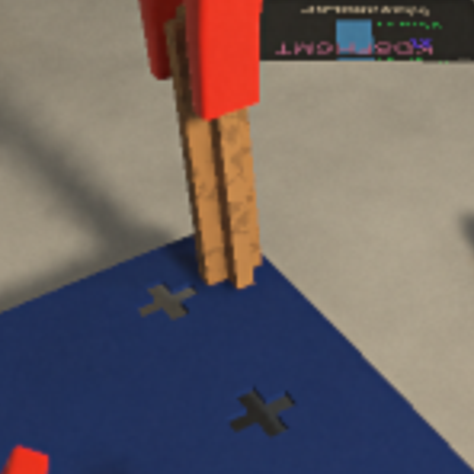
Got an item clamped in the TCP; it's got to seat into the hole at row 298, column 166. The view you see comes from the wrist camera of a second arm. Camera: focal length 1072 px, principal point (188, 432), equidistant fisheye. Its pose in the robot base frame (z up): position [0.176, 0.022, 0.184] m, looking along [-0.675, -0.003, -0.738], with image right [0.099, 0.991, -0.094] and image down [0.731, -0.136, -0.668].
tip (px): (231, 272)
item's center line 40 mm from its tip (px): (214, 126)
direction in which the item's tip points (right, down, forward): [0.11, 0.67, 0.74]
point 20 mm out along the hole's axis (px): (156, 229)
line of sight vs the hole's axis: 50°
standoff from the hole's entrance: 1.3 mm
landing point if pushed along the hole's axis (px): (231, 277)
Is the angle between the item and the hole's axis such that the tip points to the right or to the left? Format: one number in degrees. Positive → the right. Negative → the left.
1
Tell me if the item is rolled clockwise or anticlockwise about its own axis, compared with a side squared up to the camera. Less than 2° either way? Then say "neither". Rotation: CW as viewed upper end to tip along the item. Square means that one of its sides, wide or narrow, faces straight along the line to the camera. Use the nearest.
anticlockwise
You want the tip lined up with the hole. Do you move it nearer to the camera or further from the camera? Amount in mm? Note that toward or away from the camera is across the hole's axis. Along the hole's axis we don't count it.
nearer, 5.2 mm
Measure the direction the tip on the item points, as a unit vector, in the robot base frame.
[0.00, 0.02, -1.00]
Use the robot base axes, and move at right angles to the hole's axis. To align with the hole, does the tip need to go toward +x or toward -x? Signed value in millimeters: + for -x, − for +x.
-4.7
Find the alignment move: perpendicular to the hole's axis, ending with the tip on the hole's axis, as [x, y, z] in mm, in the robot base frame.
[4.7, -15.6, 0.0]
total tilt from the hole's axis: 1°
